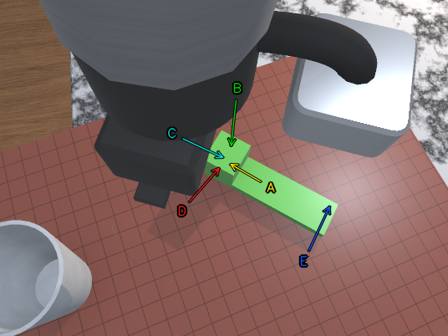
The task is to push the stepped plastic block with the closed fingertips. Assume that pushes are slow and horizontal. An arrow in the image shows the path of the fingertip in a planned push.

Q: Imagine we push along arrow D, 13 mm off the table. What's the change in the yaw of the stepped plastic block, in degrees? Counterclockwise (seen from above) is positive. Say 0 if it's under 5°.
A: -14
